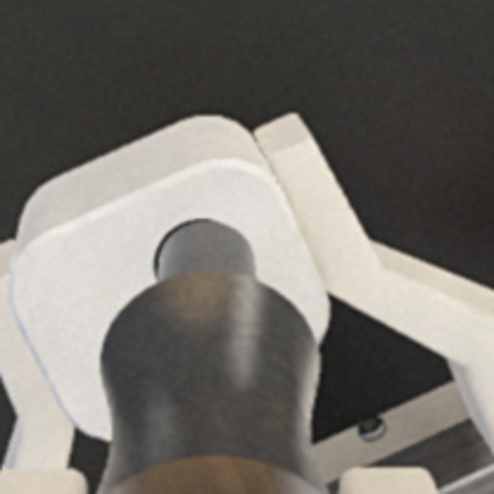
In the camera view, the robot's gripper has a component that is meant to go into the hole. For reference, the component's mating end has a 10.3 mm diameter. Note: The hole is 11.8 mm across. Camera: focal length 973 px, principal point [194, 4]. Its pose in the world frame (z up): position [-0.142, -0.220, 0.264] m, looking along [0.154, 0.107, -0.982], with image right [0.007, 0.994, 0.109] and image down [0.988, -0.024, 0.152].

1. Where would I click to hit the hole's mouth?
[200, 263]

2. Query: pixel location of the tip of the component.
[207, 261]

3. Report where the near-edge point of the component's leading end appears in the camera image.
[196, 221]

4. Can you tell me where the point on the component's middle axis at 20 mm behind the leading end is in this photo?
[209, 386]

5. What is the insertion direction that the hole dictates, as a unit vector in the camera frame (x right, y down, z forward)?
[-0.10, -0.16, 0.98]

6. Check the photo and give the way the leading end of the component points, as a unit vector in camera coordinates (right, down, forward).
[0.00, -0.30, 0.95]

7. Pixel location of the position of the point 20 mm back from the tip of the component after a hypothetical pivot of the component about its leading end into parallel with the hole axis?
[232, 357]

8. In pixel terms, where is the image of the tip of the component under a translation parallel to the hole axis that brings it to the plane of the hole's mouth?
[193, 208]

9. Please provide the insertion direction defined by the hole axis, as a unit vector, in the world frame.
[-0.01, 0.01, -1.00]

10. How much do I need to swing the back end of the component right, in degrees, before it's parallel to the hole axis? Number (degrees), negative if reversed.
7

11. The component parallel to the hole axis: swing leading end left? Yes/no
yes

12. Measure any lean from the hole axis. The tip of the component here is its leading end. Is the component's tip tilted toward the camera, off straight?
Yes.

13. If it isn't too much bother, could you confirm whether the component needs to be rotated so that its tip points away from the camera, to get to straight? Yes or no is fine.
Yes

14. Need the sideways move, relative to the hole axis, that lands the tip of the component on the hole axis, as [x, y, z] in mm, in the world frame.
[7.2, 0.8, 0.0]

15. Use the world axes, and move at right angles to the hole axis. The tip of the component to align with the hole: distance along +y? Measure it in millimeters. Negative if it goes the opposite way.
0.8

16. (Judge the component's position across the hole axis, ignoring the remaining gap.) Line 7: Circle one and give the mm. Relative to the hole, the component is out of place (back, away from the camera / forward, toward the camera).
Forward, toward the camera, 7.2 mm

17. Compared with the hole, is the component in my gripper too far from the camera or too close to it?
It's too close to the camera.
